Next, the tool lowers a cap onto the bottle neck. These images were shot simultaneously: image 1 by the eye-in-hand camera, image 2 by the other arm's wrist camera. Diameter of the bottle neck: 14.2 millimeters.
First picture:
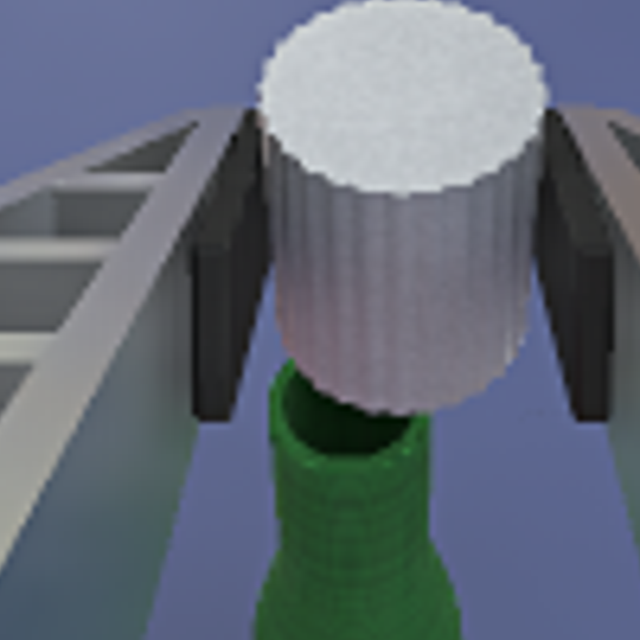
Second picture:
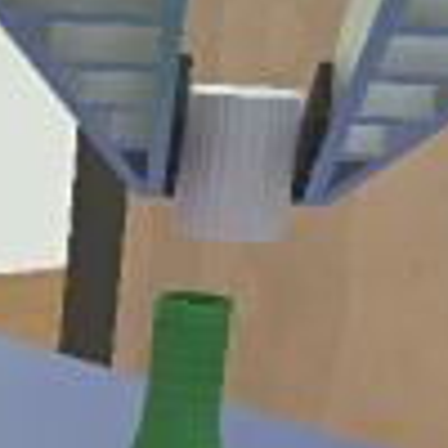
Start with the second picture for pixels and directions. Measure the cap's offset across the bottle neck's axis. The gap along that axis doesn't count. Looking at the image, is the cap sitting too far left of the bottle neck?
No

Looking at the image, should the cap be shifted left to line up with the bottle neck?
Yes
